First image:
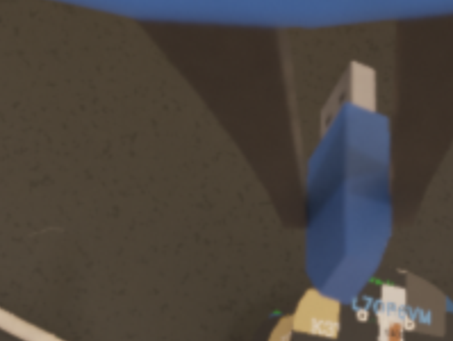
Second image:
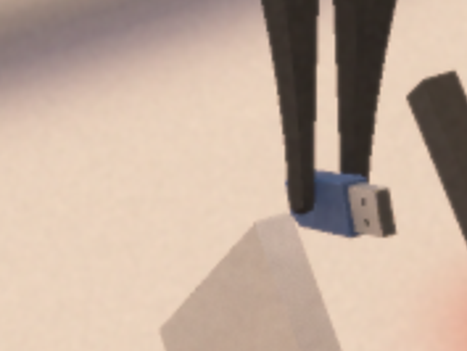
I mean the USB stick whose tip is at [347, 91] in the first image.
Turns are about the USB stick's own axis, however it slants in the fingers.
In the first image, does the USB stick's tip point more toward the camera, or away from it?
away

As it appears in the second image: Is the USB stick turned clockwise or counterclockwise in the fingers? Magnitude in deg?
27.8° counterclockwise
